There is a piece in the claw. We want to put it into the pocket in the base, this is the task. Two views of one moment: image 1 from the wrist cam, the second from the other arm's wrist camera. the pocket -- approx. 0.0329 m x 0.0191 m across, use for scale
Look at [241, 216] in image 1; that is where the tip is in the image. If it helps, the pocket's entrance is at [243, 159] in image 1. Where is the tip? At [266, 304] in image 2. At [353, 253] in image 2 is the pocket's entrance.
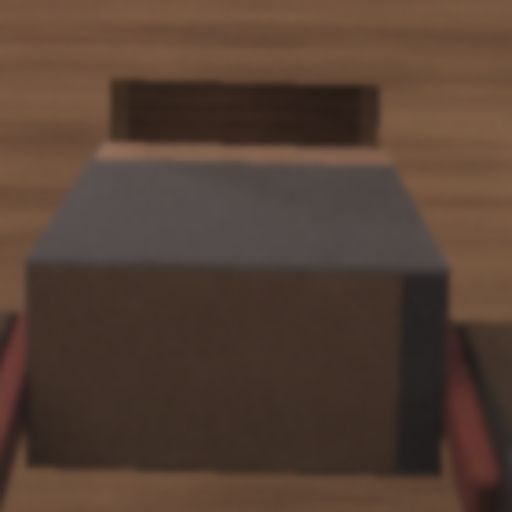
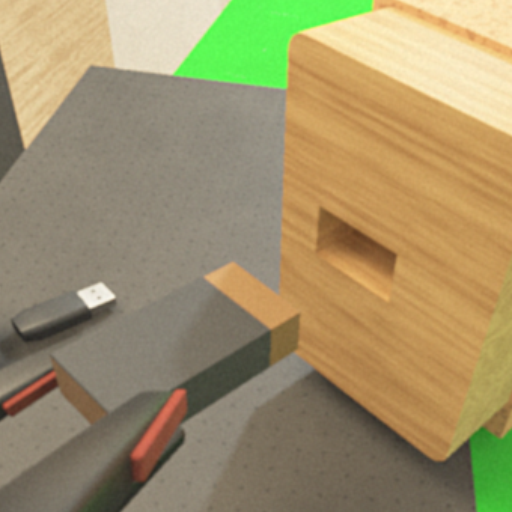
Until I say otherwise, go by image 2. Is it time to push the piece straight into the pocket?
Yes. It's lined up and straight, so push it straight in.
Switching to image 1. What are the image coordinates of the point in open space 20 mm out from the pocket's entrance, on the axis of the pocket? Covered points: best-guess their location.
[243, 186]
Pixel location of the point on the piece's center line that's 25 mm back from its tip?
[239, 269]
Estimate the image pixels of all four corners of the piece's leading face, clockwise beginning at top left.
[101, 142], [384, 148], [379, 290], [100, 283]
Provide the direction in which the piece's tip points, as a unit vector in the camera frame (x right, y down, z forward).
[0.00, -0.16, 0.99]
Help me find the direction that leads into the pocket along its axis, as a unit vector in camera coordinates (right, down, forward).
[-0.01, -0.16, 0.99]
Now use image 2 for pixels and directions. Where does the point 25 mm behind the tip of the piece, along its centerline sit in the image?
[195, 345]
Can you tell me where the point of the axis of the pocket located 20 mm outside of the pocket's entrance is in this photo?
[308, 279]
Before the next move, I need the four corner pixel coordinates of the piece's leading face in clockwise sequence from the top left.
[233, 260], [301, 311], [298, 348], [234, 298]
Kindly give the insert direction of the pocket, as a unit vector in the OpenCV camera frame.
[0.67, -0.46, 0.58]
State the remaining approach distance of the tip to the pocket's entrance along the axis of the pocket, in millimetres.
37.0 mm
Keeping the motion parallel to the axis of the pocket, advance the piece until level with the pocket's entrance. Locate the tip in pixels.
[353, 254]
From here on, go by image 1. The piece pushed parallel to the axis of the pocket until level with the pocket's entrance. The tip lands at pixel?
[242, 162]
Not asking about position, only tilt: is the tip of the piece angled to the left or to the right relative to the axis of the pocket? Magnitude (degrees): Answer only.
0.2° right
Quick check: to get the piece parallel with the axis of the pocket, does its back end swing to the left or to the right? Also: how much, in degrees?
0.2° right
